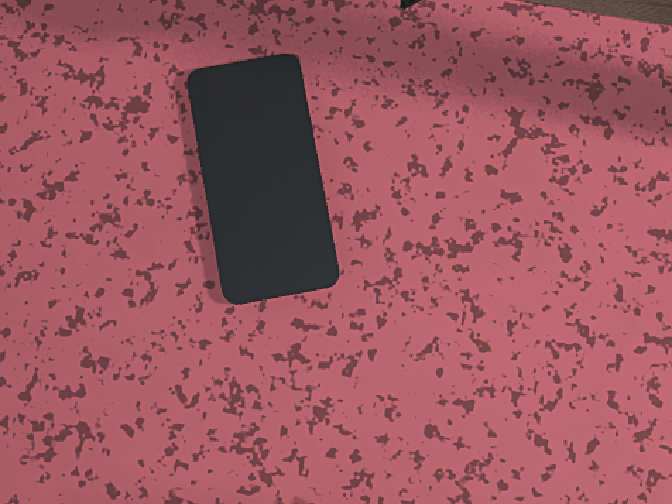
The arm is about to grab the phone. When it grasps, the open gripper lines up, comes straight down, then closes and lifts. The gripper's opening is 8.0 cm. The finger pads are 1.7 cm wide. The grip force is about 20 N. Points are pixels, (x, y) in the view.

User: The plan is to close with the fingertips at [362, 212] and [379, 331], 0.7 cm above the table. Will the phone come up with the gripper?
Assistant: No.
